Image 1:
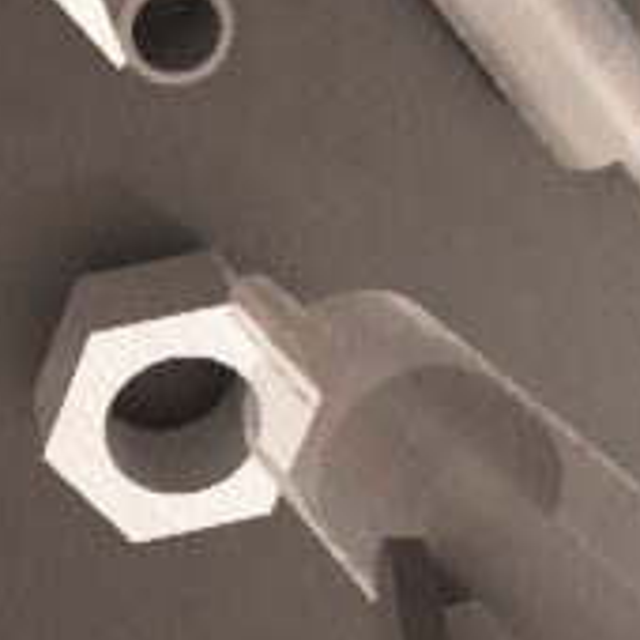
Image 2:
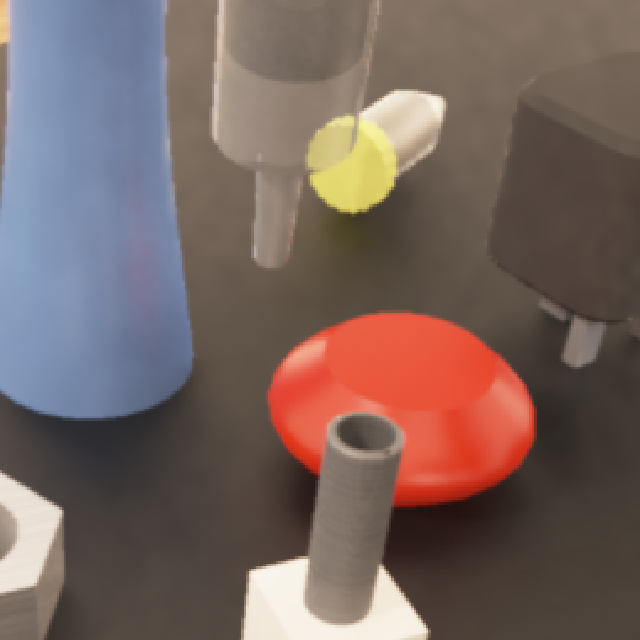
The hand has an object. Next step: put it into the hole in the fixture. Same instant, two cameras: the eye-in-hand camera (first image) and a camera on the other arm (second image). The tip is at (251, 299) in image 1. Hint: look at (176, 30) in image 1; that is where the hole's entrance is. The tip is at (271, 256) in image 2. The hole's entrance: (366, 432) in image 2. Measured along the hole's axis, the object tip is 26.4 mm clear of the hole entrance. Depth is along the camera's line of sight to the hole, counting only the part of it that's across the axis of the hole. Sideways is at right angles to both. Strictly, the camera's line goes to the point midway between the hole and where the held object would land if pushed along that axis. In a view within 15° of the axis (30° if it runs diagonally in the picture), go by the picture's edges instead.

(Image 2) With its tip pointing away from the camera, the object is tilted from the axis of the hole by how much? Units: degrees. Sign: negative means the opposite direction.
11

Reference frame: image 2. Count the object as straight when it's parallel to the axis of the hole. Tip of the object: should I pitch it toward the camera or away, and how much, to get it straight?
Toward, 11°

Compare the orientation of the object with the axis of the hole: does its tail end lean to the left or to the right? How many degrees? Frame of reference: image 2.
right, 1 degree
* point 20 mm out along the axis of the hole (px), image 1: (213, 100)
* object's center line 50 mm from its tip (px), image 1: (564, 607)
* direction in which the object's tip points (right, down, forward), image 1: [-0.32, -0.37, 0.87]
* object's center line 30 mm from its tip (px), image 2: (293, 51)
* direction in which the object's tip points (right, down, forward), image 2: [0.00, 0.61, 0.79]
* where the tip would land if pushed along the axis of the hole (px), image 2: (255, 417)
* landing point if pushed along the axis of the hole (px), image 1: (200, 183)

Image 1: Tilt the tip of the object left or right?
Right

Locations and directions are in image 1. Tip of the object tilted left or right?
Left
